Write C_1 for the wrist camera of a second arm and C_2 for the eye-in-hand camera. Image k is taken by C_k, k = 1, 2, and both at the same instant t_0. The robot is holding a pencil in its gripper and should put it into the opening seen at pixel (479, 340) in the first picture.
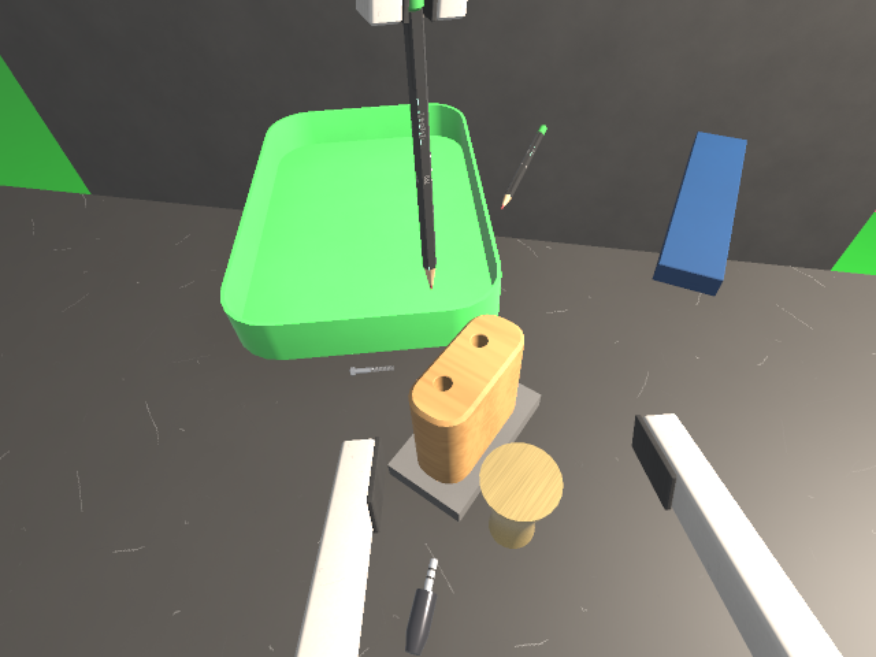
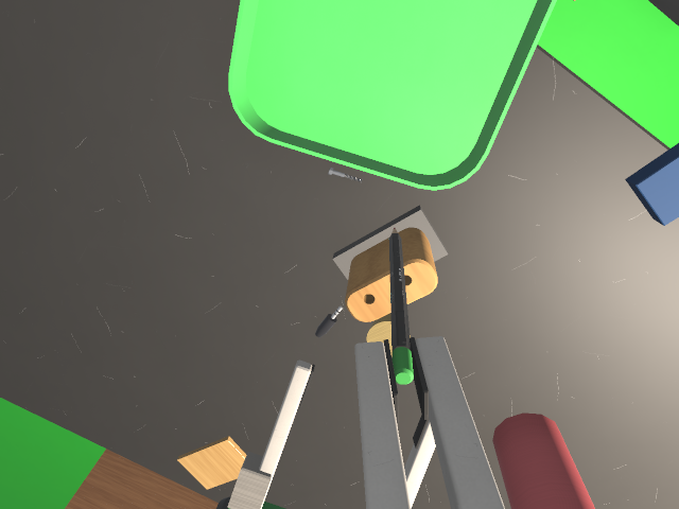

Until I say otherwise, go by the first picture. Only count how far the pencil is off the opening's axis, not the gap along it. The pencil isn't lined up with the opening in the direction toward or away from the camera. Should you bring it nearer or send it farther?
Nearer

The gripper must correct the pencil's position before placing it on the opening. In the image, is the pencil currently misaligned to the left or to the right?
To the left

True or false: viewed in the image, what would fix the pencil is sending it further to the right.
True

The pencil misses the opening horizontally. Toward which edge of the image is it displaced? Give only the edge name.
left
